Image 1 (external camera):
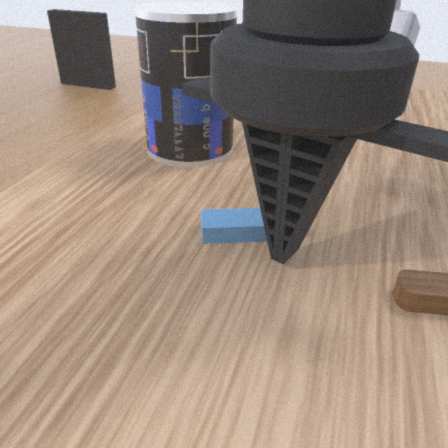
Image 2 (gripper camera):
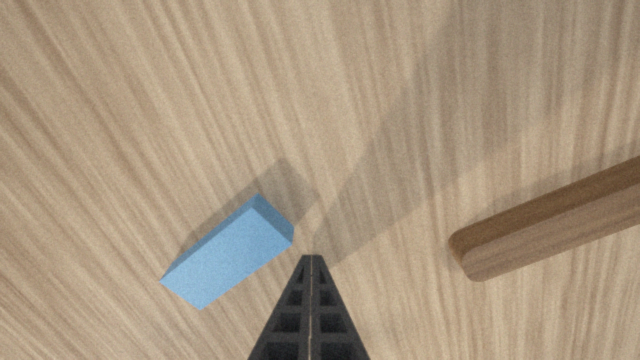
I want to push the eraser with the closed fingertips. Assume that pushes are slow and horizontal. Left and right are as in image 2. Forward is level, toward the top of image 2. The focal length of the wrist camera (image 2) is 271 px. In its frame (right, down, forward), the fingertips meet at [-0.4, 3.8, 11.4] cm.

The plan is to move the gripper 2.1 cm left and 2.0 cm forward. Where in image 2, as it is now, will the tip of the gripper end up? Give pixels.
[255, 232]

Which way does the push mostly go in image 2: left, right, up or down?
left

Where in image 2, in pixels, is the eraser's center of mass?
[227, 253]

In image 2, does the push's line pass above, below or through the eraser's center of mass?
Above it

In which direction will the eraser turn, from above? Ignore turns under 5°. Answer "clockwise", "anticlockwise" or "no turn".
anticlockwise

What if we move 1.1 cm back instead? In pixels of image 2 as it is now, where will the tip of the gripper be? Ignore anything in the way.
[311, 290]

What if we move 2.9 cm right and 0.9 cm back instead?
[378, 287]
